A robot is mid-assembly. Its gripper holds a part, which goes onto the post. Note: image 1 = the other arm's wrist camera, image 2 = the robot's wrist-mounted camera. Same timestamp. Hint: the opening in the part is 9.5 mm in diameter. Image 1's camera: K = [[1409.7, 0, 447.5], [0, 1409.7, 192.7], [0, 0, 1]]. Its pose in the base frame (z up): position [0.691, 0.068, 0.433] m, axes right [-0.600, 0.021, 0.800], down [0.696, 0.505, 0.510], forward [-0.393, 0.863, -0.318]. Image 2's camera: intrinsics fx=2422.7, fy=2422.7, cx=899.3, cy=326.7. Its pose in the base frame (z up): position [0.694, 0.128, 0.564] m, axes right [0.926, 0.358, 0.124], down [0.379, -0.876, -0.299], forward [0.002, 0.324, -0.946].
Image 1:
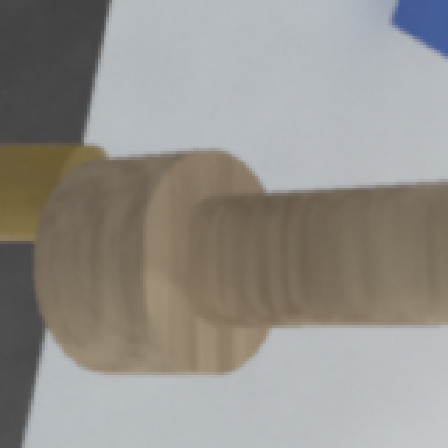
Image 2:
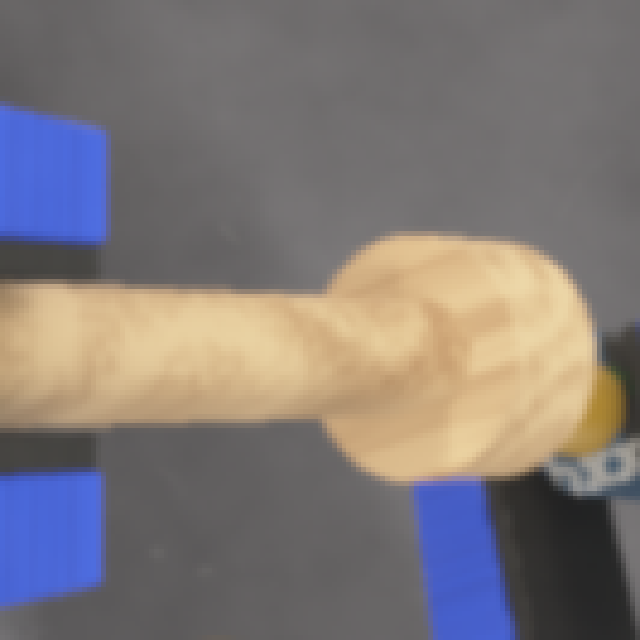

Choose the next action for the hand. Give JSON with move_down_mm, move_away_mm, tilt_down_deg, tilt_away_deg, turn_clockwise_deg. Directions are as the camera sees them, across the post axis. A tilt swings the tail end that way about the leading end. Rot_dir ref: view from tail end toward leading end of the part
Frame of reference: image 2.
{"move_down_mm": 2.5, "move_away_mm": 5.8, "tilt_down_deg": -7, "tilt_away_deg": 0, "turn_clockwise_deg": 0}
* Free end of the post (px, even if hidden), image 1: (104, 193)
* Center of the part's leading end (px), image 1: (110, 265)
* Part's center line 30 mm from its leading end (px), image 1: (406, 254)
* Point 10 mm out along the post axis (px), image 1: (201, 195)
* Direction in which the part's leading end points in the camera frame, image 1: [-0.87, 0.05, 0.48]
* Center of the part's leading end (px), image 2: (495, 359)
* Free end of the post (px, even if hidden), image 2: (436, 377)
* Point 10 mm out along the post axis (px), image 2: (367, 361)
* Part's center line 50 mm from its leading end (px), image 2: (51, 356)
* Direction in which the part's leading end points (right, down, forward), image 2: [0.39, 0.02, 0.92]
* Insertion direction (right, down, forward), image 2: [0.36, 0.14, 0.92]
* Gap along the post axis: 1.3 mm
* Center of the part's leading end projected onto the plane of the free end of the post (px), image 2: (503, 361)
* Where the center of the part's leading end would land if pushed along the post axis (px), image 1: (98, 265)
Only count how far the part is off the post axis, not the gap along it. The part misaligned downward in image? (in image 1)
Yes
